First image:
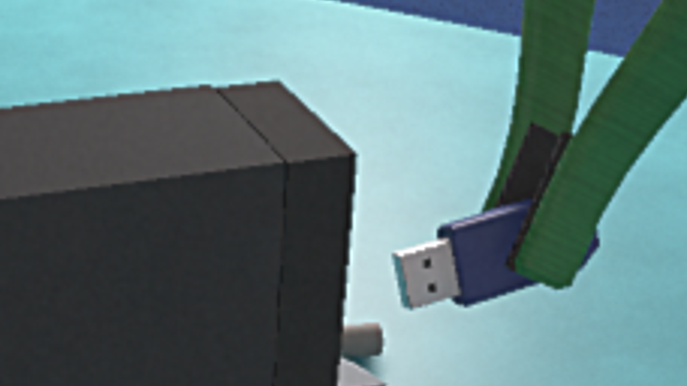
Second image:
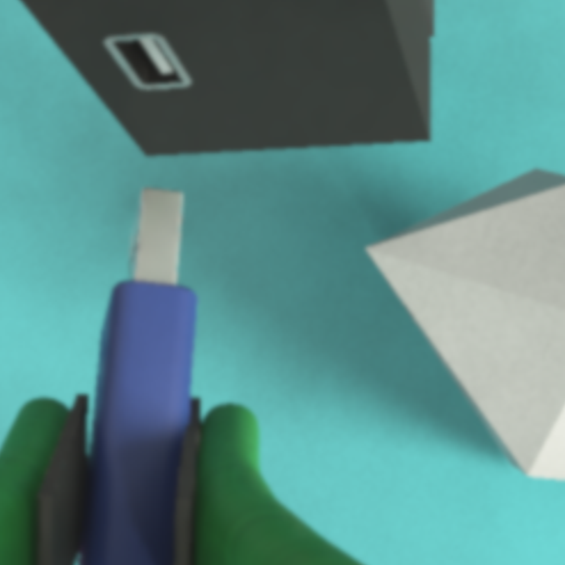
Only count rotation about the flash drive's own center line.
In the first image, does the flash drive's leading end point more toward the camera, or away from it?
Toward
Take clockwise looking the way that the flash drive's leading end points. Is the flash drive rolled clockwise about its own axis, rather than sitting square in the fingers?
Yes
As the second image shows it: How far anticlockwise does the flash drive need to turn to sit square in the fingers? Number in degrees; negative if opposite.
9.1
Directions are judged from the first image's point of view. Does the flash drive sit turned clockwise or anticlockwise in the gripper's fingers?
Anticlockwise
